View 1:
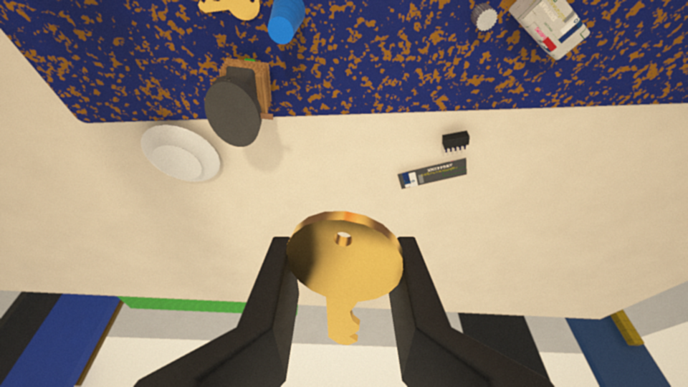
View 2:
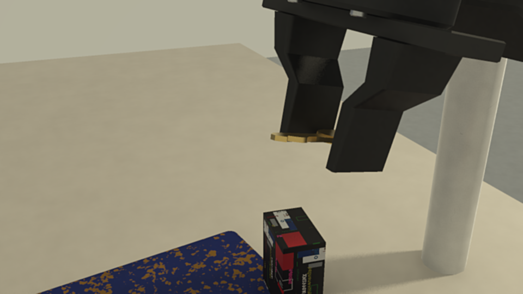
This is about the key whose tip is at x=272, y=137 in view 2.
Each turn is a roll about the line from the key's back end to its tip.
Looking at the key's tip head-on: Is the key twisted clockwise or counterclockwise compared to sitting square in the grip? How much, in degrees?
Counterclockwise, 9 degrees
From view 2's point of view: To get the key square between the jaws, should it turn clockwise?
Yes
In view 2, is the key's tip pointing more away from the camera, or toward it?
Toward
